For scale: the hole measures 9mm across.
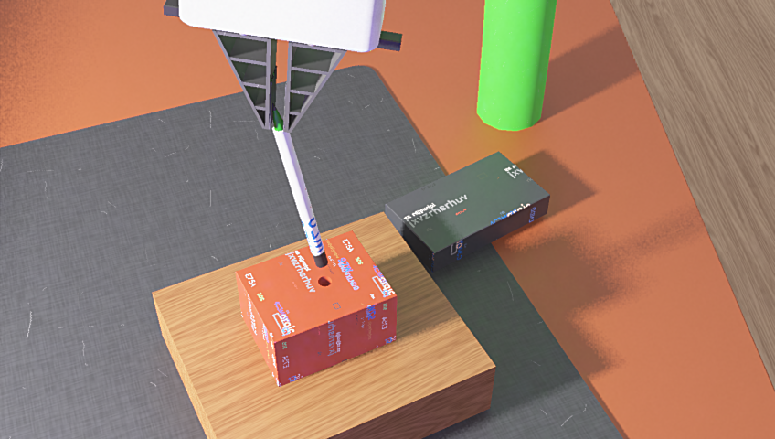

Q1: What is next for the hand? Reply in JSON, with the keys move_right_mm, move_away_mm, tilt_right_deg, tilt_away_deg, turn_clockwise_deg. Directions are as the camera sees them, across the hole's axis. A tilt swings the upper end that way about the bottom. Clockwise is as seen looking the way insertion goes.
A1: {"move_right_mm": 1.1, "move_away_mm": 3.0, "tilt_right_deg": 10, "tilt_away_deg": -1, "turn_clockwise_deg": 0}

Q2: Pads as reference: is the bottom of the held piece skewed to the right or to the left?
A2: Right
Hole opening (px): [324, 281]
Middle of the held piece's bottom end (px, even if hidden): [322, 264]
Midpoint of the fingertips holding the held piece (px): [279, 122]
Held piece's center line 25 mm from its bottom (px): [313, 236]
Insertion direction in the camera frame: [-0.01, 0.71, 0.70]
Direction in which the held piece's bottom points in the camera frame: [0.16, 0.71, 0.69]
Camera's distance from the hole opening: 62.8 cm
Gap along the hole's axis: 19.7 mm
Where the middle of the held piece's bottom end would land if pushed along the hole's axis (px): [323, 284]
